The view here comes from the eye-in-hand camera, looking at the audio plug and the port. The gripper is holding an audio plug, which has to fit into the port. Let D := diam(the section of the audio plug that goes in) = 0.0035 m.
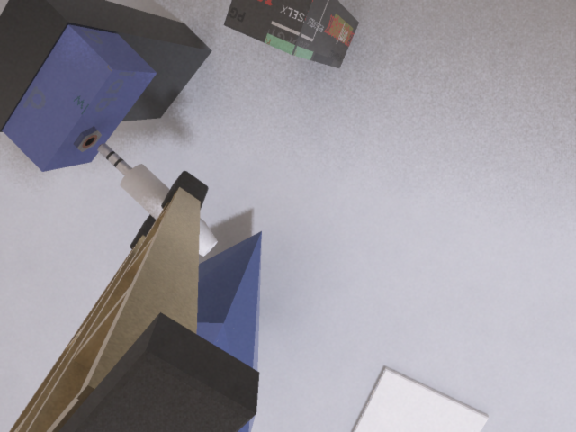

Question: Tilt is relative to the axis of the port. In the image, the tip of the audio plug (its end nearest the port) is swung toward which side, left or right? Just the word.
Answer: left
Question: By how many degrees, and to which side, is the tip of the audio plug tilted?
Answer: 2° to the left
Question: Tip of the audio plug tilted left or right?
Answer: Left
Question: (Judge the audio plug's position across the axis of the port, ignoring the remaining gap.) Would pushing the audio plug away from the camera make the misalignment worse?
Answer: Yes
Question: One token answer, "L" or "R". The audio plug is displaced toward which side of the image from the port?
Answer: R
